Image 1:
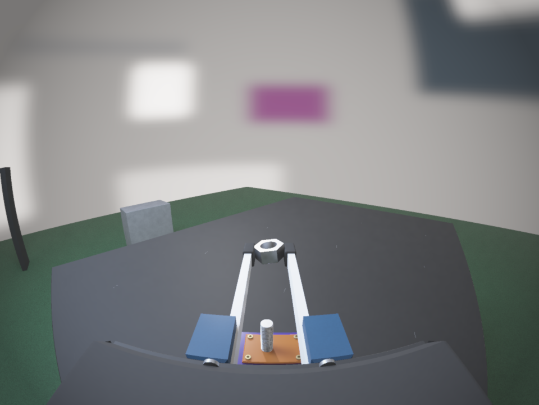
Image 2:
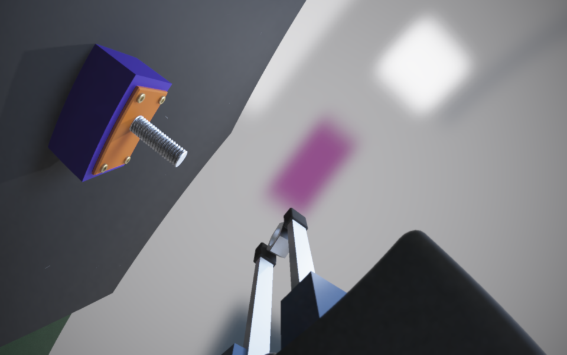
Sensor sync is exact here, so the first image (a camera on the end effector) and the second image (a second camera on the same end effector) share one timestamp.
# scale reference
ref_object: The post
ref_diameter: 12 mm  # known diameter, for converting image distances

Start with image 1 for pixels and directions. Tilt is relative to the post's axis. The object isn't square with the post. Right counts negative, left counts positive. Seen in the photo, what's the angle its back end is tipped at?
8°
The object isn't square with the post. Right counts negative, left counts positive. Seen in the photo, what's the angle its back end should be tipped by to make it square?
-8°
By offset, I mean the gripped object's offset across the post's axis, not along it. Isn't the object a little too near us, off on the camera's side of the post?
Yes
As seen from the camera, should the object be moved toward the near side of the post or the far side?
far
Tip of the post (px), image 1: (266, 323)
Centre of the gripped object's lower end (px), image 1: (270, 257)
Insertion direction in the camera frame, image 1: [0.00, 0.97, 0.23]
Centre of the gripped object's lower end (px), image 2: (274, 236)
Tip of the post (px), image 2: (181, 159)
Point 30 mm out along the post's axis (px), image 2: (221, 189)
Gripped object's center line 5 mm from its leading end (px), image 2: (282, 239)
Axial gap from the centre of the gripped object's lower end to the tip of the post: 72 mm
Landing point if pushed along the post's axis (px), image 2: (176, 164)
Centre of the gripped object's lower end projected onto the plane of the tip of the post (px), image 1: (270, 325)
